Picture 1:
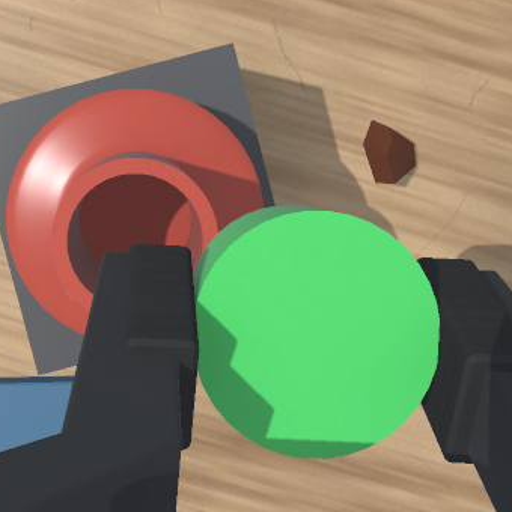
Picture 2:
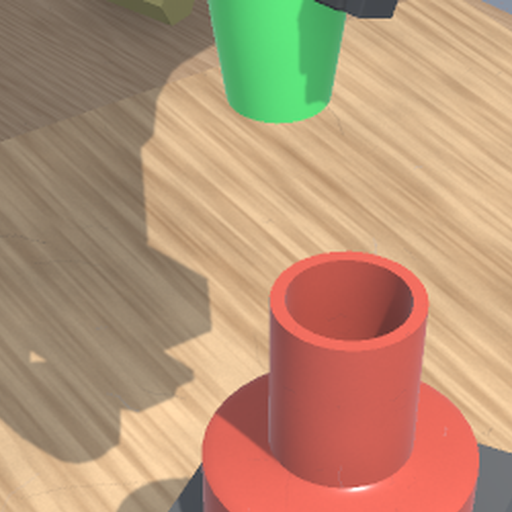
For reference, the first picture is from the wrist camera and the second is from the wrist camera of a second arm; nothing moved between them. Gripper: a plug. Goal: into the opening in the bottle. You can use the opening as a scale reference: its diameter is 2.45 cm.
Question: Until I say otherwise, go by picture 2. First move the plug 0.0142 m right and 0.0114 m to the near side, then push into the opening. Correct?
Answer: Yes. It's already straight, so go ahead.

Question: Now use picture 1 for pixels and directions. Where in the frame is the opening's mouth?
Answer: [134, 241]

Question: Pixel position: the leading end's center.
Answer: [265, 281]

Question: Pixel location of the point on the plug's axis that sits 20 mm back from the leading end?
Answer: [290, 308]

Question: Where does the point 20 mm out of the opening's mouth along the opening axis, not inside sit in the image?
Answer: [134, 258]

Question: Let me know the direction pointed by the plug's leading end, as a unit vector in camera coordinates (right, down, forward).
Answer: [-0.01, -0.01, 1.00]

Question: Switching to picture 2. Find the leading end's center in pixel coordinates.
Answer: [278, 93]

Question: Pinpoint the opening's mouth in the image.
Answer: [349, 299]

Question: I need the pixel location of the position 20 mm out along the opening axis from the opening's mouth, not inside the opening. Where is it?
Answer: [354, 209]

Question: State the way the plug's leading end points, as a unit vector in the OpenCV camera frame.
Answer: [0.01, 0.65, 0.76]

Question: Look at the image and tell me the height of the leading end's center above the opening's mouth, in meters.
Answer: 0.0359 m

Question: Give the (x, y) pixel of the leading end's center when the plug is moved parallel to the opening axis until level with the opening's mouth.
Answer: [276, 260]

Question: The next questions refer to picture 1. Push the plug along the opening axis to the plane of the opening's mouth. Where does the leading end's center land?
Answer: [236, 245]
